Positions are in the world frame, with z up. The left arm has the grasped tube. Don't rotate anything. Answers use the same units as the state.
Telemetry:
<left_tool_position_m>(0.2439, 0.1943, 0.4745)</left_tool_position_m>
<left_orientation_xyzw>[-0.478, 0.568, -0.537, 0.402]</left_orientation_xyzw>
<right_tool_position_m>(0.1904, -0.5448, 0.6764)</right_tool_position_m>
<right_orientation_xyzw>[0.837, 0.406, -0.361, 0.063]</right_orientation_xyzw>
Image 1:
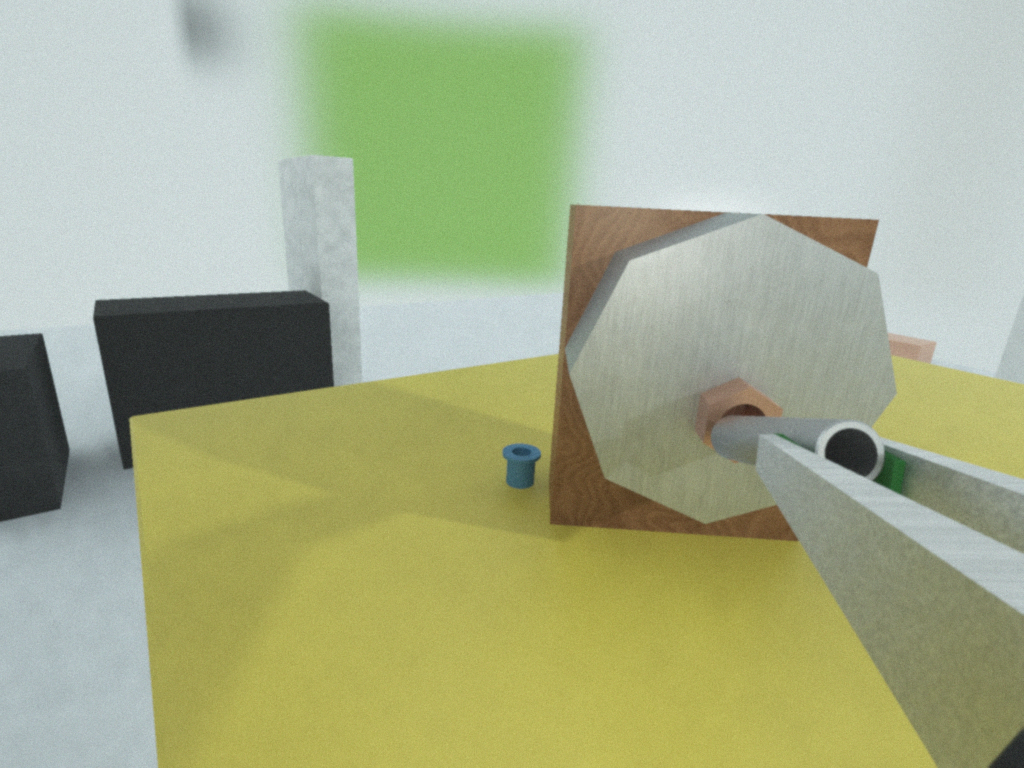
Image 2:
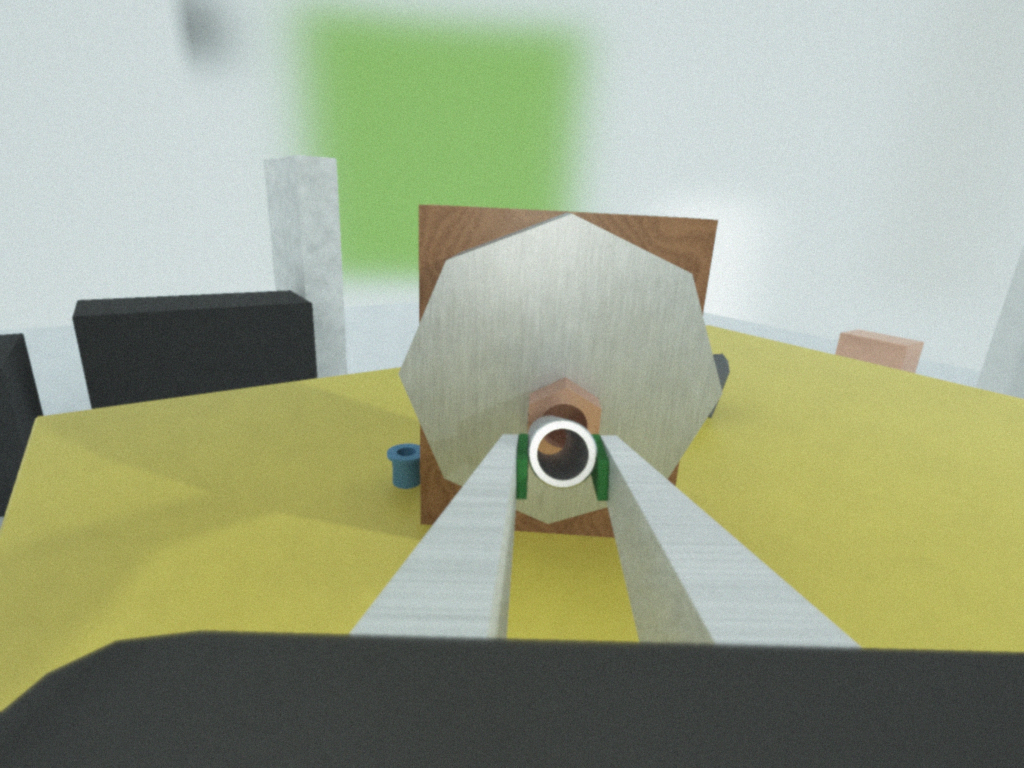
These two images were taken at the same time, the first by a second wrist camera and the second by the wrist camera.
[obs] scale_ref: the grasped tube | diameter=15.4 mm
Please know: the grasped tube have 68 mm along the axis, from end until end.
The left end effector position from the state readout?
(0.2439, 0.1943, 0.4745)
